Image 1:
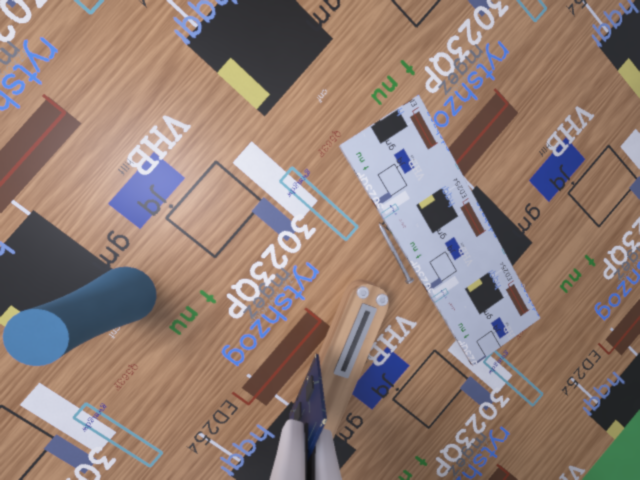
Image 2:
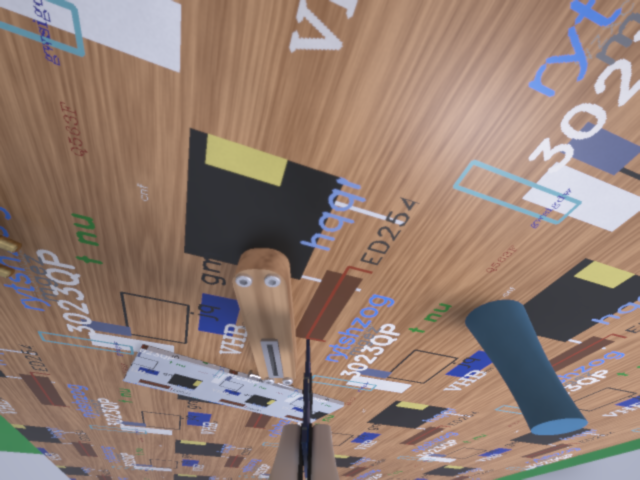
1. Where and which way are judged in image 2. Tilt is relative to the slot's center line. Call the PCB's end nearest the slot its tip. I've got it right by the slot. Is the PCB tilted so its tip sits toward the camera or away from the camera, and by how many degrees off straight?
Tip away from the camera, 6°

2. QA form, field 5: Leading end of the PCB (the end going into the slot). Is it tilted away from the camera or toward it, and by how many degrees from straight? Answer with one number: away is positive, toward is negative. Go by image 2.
6°

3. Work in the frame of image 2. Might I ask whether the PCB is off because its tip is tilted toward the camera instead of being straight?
No

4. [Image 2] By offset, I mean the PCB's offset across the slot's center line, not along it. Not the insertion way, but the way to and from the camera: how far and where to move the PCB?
26.0 mm farther from the camera

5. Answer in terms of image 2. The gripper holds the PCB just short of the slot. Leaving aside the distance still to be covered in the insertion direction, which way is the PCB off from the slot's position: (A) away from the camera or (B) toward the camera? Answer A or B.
B

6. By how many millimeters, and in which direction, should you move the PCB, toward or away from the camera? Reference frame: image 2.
26.0 mm away from the camera

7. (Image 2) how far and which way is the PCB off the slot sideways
18.3 mm right

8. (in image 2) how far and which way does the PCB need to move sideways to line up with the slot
18.3 mm left
